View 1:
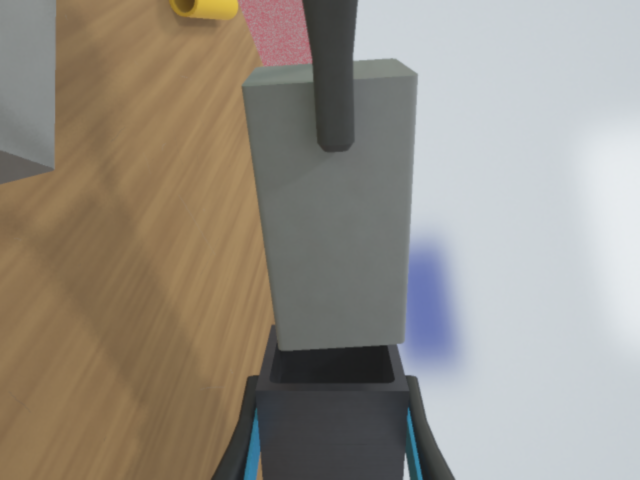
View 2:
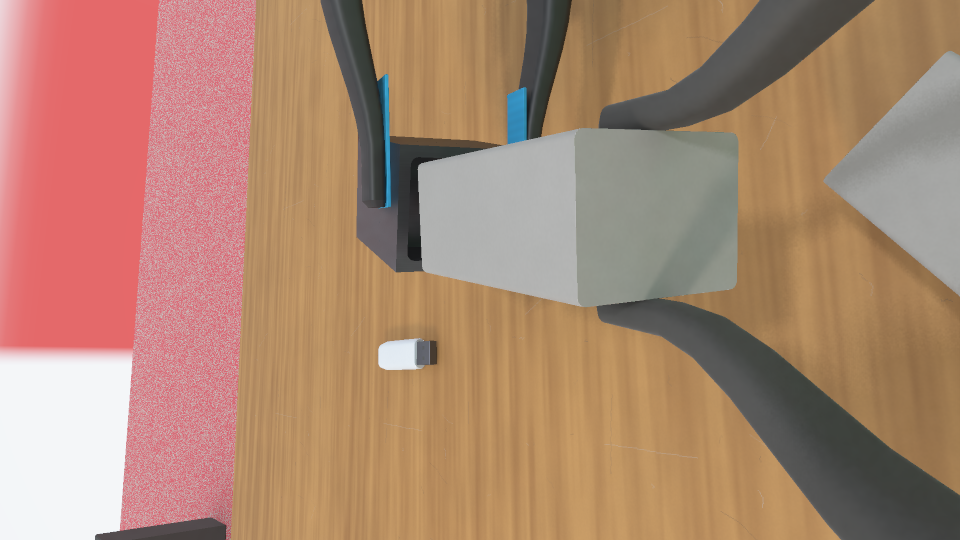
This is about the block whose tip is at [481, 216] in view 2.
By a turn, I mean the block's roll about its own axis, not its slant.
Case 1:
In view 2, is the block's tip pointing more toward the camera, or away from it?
Away

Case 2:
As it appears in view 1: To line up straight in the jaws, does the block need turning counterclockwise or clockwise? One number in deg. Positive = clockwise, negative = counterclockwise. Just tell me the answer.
2
